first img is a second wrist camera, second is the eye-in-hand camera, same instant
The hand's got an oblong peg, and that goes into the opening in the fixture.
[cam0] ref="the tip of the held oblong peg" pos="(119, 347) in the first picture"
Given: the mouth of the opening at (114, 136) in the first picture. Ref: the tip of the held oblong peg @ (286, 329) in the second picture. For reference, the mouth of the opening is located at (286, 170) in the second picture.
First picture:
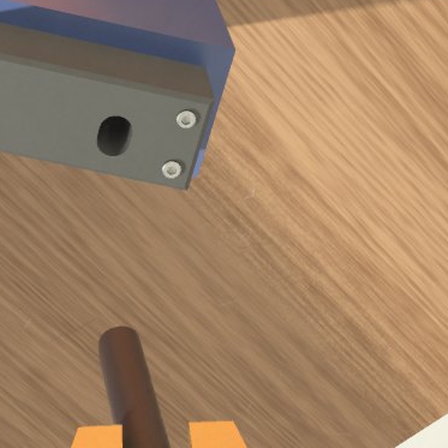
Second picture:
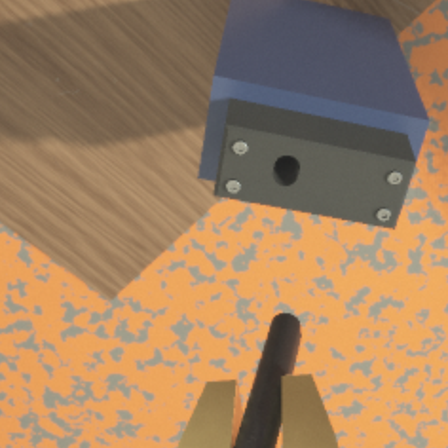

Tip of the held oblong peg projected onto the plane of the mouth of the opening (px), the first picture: (114, 137)
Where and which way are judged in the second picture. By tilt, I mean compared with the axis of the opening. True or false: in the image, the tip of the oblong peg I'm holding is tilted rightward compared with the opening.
True
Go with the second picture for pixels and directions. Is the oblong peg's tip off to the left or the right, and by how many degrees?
The right, 8°
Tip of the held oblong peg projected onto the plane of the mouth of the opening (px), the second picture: (286, 169)
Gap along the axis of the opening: 81 mm
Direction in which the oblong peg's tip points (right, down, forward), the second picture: [0.11, -0.52, 0.85]
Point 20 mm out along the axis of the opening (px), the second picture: (286, 201)
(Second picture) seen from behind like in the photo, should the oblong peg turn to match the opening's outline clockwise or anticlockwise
clockwise
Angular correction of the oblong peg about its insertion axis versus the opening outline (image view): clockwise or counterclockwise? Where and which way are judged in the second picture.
clockwise
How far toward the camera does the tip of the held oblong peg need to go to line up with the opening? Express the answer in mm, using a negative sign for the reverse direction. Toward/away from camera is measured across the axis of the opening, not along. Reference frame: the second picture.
0
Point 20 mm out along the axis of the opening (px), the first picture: (115, 173)
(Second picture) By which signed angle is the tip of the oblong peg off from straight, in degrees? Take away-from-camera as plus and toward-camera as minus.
+3°
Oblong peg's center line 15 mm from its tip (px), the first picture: (136, 415)
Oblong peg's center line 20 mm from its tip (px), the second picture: (271, 385)
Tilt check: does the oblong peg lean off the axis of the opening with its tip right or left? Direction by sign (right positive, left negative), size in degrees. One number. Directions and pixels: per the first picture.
-8
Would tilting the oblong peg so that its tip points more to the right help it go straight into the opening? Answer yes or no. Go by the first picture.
yes
